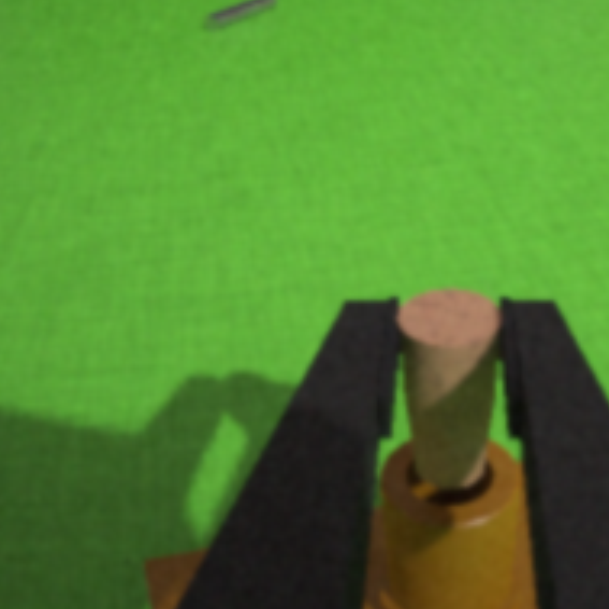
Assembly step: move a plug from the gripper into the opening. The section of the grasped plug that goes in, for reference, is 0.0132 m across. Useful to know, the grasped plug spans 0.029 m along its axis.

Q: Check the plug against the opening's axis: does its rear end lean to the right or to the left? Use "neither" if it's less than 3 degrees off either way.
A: neither
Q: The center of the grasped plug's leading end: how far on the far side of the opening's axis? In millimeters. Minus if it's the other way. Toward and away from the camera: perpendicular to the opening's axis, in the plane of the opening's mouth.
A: 0
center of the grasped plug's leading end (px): x=449, y=465
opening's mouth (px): x=449, y=474
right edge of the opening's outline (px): x=494, y=473
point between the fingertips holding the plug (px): x=449, y=319
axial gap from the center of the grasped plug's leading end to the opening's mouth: 2 mm
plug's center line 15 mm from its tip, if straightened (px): x=449, y=394
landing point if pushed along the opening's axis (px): x=449, y=475
